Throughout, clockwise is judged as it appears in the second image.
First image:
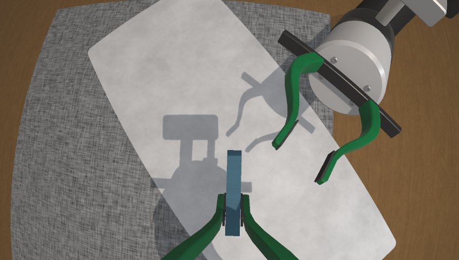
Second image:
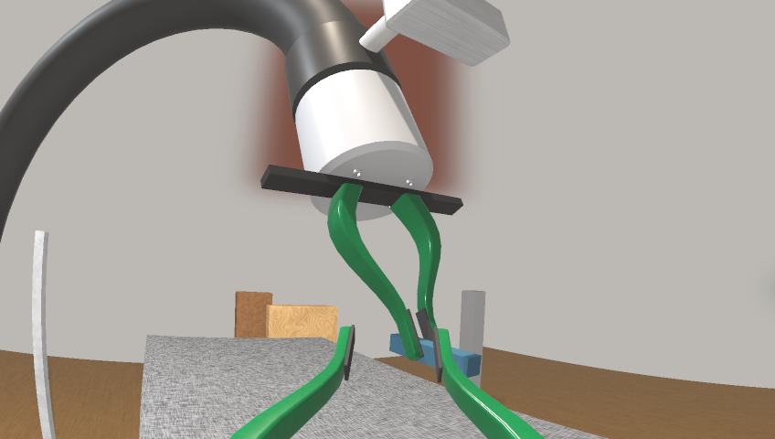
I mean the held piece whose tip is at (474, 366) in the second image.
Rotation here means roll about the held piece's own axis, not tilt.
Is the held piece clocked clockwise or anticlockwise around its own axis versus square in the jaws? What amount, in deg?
clockwise, 0.6°
